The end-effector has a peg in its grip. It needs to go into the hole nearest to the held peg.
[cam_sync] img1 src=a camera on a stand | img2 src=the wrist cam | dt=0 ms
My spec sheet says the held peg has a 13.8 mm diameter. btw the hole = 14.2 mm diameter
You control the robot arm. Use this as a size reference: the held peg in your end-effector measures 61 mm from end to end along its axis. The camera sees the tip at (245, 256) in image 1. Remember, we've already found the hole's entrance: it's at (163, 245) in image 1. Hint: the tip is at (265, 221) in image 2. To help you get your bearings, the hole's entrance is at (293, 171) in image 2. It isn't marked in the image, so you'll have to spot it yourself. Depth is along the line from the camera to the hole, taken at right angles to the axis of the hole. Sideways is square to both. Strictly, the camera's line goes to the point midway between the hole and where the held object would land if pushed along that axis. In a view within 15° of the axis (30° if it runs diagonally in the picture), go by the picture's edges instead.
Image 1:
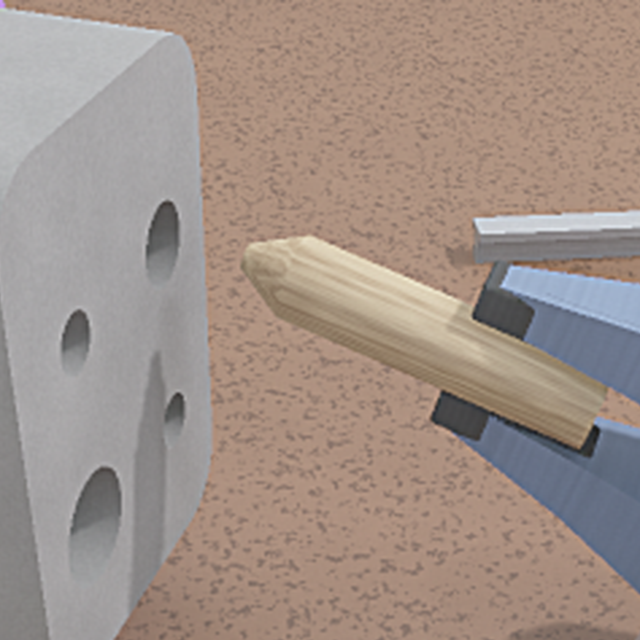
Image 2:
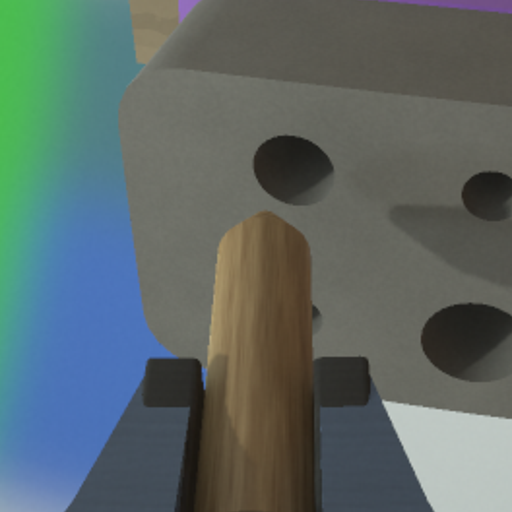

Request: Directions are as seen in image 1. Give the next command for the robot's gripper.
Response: Swing the peg's back end 13 degrees toward the top of the picture and 7 degrees nearer to the camera, pivoting on its tip. Move the peg 1 mm toward the bottom of the picture and 1 mm further from the camera. Then guide it straight in.
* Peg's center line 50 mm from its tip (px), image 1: (535, 382)
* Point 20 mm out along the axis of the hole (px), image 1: (281, 265)
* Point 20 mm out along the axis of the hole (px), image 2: (258, 243)
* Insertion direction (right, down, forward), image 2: [0.27, -0.42, 0.87]
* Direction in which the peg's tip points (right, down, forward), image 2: [0.00, -0.43, 0.90]
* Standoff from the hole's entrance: 14 mm
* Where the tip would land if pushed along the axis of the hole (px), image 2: (289, 171)
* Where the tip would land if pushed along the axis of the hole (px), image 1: (162, 241)
